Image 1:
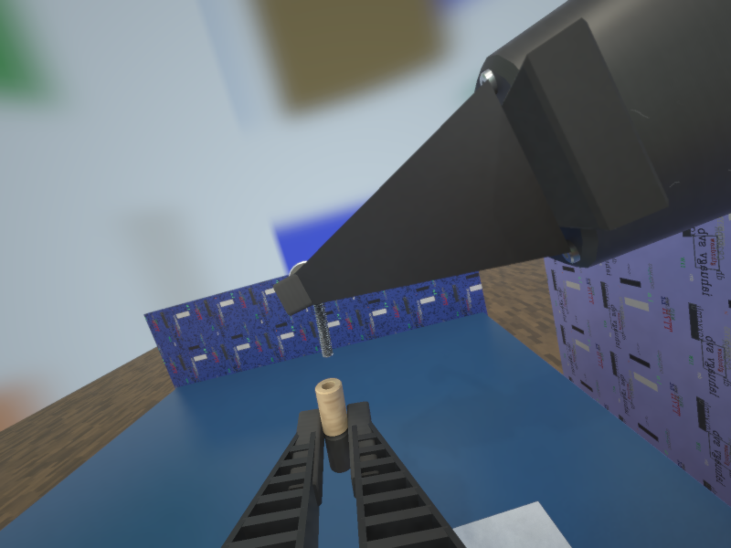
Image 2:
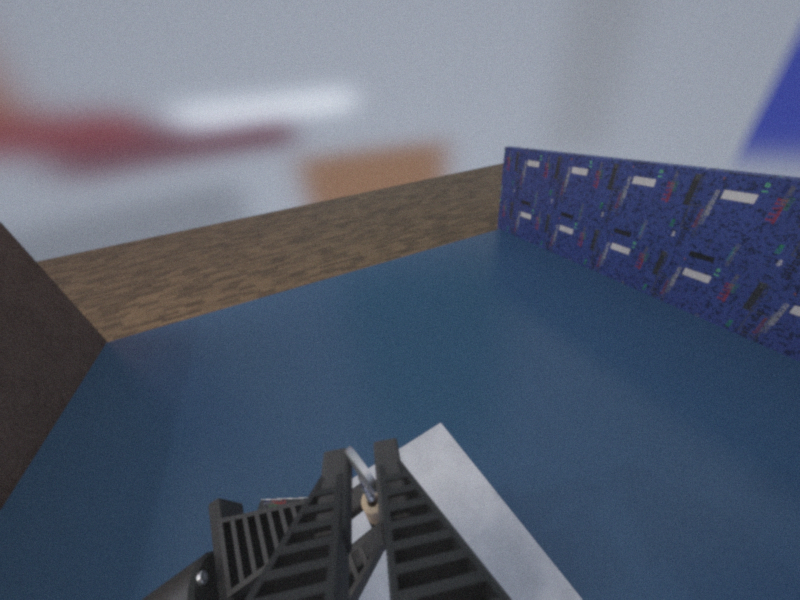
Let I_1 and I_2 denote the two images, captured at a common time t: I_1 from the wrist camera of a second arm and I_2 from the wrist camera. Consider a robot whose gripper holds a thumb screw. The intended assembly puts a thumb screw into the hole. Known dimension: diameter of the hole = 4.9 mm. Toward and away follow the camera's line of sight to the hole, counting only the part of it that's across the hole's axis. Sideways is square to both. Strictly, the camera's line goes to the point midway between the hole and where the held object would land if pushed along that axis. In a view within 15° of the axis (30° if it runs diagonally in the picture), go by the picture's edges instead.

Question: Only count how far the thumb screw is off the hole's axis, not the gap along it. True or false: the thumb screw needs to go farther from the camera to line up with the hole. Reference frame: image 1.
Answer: True
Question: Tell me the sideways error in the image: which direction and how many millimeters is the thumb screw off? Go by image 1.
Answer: Right, 1.8 mm
